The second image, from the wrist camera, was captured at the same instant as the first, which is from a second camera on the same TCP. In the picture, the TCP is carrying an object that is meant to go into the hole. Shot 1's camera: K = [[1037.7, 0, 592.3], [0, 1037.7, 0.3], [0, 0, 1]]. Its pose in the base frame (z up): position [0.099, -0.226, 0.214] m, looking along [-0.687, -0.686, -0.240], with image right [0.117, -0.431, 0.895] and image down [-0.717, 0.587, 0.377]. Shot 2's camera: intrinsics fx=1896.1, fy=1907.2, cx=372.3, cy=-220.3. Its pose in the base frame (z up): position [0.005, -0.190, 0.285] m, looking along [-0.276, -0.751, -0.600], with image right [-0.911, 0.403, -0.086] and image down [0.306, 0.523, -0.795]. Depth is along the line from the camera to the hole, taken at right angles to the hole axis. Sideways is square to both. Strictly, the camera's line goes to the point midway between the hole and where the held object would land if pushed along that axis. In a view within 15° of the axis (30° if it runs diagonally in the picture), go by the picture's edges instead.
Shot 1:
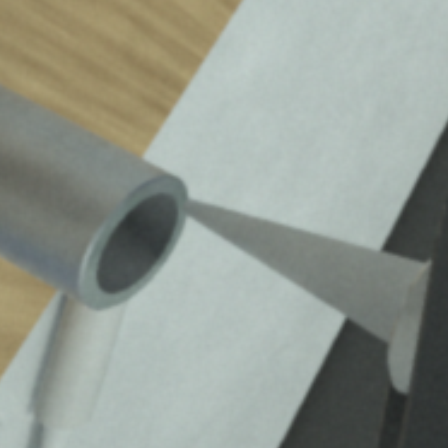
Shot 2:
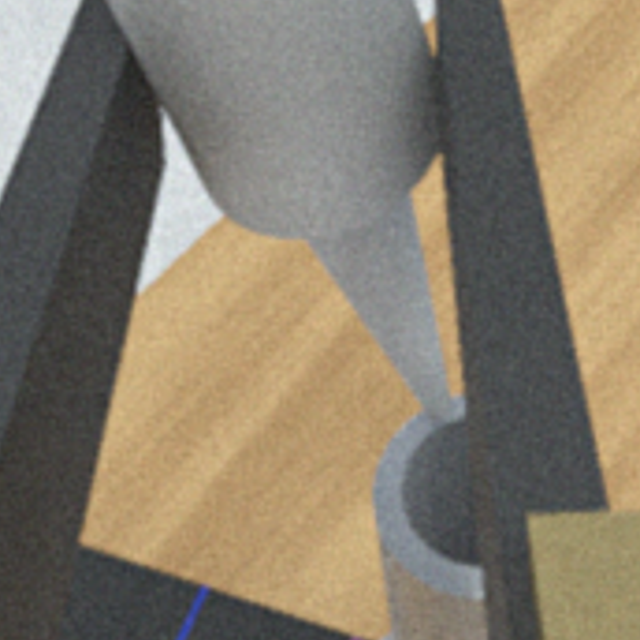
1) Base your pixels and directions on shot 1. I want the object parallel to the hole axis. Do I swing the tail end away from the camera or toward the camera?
away

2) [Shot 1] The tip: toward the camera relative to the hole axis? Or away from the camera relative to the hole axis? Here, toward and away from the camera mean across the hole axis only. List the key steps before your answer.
Shot 1: tip at [188, 206], hole at [139, 243]
Shot 2: tip at [440, 410], hole at [486, 487]
Let g be the gap along the axis, d the offset away from shot 1's camera, and s the offset downward in shot 1
s ≈ -7.2 mm
In shot 1 it looks 2.8 mm out along the axis: 0.87 g + 0.49 d + 0.01 s = 2.8
In shot 2 it looks -3.5 mm across the axis (right is positive): 0.7 d + 0.71 s = -3.5
Solving: g = 2.0 mm, d = 2.3 mm
So: away
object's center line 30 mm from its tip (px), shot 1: [359, 282]
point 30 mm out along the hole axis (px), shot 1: [320, 342]
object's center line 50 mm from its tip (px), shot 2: [292, 60]
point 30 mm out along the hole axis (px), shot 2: [467, 265]
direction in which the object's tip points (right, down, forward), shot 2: [0.24, 0.72, 0.65]
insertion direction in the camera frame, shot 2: [0.09, 0.80, 0.60]
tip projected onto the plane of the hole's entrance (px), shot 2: [441, 423]
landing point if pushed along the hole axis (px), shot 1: [176, 200]

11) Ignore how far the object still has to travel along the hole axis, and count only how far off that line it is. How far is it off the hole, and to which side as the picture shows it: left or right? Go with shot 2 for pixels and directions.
3.4 mm to the left

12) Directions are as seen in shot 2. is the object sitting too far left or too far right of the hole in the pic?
too far left
